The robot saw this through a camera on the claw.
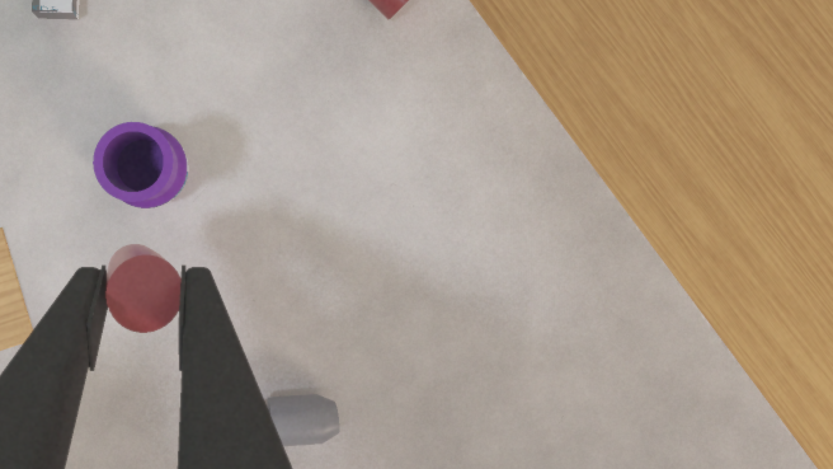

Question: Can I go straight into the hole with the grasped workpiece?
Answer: Not yet. Tilt the grasped workpiece's tail end 10 deg left and 3 deg up in the image, pivoting on its tip. Shift the grasped workpiece 1.0 mm left and 34.3 mm up in the image. Then slide it straight in.
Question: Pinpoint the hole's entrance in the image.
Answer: [133, 161]
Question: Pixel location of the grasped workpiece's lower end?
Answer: [134, 270]
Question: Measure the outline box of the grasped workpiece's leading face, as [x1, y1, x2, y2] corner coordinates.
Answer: [107, 243, 160, 297]
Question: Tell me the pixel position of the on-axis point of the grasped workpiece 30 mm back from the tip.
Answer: [142, 288]
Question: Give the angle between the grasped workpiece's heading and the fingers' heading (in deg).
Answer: 25 deg
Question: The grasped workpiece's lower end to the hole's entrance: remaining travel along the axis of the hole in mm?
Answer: Unclear when looking along the axis: about 0 to 20 mm. A side view would help.
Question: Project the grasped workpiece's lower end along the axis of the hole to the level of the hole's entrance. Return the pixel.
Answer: [135, 269]
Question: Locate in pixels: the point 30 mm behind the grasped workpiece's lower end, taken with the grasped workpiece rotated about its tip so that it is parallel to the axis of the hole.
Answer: [123, 283]
